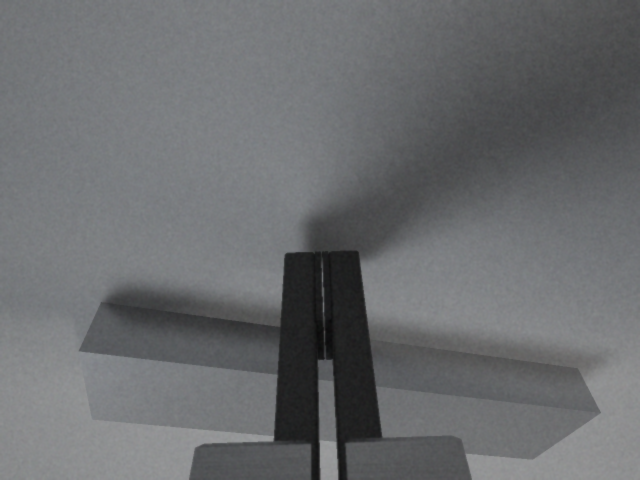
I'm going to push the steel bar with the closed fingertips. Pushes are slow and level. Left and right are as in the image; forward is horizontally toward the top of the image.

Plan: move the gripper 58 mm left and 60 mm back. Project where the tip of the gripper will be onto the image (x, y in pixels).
[147, 399]

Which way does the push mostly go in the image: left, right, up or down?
left

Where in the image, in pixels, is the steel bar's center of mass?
[348, 392]

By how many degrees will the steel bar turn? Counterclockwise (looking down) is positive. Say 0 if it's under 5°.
27

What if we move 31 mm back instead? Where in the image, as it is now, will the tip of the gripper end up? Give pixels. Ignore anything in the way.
[321, 346]

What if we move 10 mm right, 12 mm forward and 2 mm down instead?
[367, 229]

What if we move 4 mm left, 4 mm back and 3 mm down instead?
[307, 273]
